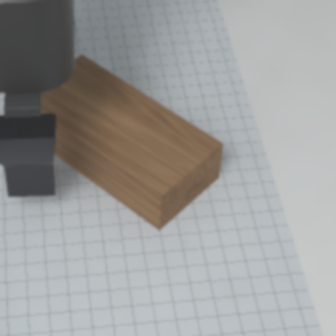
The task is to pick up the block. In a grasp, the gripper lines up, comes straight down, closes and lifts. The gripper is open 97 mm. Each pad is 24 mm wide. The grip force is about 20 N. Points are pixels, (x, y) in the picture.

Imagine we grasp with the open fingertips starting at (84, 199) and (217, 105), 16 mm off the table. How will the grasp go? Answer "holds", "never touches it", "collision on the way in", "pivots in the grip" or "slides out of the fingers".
holds
